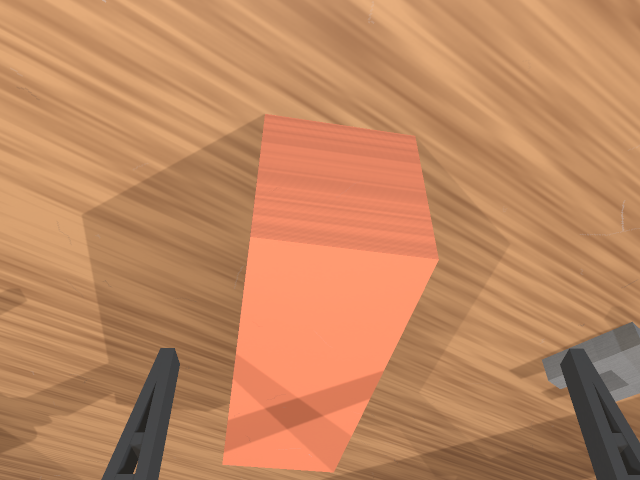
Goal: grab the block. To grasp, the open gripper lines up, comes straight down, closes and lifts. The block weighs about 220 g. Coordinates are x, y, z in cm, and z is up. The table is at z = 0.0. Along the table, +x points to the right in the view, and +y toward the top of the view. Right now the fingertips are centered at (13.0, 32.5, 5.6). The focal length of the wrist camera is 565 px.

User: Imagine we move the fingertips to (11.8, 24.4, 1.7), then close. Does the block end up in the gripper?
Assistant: Yes

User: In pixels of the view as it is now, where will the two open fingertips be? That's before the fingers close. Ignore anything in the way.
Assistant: (203, 381) and (442, 382)

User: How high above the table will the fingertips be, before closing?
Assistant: 1.7 cm
